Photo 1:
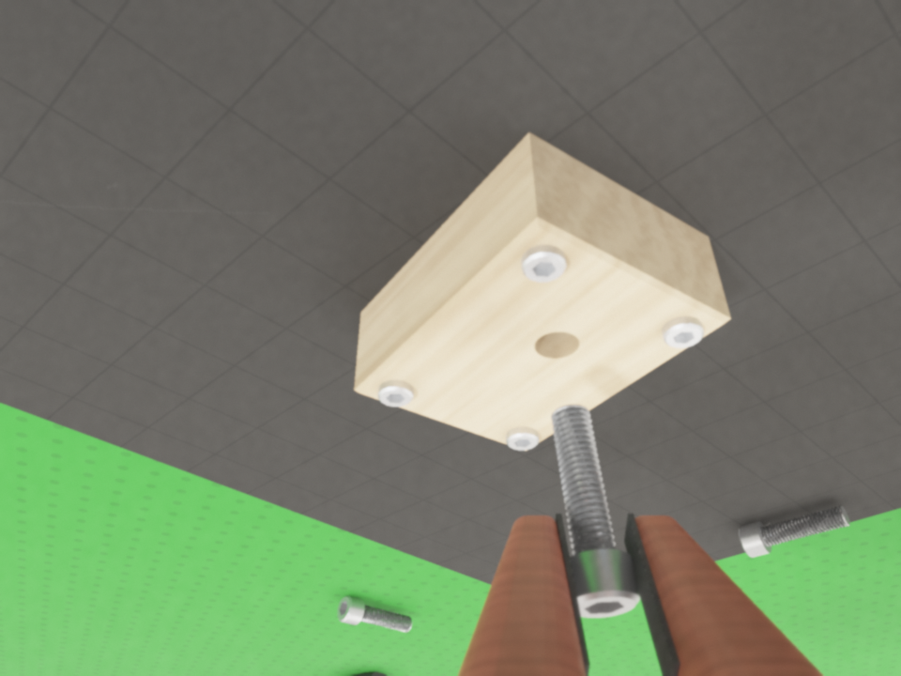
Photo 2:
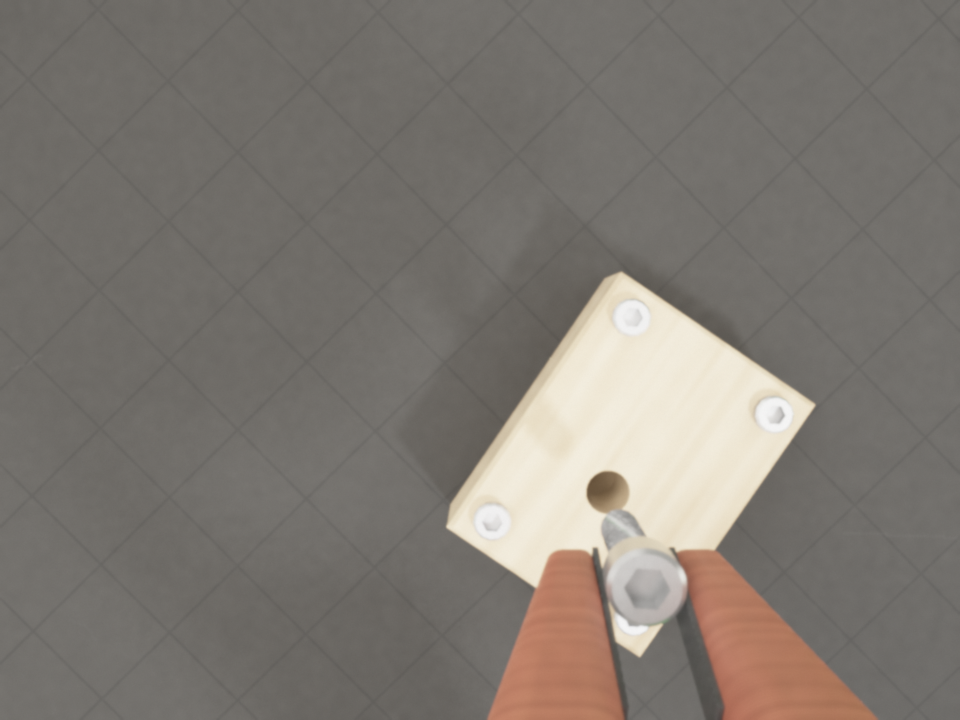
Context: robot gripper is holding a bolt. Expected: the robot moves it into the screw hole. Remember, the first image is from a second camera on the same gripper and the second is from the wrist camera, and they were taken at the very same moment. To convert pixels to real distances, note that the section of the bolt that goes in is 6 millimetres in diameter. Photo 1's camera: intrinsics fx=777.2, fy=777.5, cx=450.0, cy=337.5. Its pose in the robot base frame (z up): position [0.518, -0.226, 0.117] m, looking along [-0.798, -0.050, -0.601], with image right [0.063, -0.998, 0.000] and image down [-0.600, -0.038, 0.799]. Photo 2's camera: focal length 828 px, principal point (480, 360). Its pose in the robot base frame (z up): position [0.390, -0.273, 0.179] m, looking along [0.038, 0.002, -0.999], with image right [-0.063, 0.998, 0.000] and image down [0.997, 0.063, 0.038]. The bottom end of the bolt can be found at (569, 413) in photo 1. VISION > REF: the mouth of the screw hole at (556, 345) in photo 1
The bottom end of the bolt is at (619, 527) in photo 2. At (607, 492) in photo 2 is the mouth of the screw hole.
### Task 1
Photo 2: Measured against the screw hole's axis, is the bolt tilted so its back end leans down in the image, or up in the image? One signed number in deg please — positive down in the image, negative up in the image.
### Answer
0.1
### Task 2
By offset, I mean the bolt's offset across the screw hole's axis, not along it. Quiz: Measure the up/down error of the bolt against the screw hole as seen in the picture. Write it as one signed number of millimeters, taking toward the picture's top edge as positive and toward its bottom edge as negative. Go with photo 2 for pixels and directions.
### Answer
-2 mm
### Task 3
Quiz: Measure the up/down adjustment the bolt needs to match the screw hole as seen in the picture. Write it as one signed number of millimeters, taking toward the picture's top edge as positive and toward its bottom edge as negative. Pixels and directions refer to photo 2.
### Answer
+2 mm
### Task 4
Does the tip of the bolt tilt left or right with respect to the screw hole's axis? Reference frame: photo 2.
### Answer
Right
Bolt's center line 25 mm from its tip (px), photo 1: (598, 575)
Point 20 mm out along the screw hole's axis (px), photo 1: (567, 453)
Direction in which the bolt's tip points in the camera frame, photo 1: [-0.06, -0.80, 0.60]
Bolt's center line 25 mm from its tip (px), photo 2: (642, 578)
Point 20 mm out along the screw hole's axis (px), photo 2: (629, 519)
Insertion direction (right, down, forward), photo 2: [0.00, -0.04, 1.00]
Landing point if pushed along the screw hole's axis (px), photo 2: (604, 506)
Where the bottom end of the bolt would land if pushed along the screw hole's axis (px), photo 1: (561, 336)
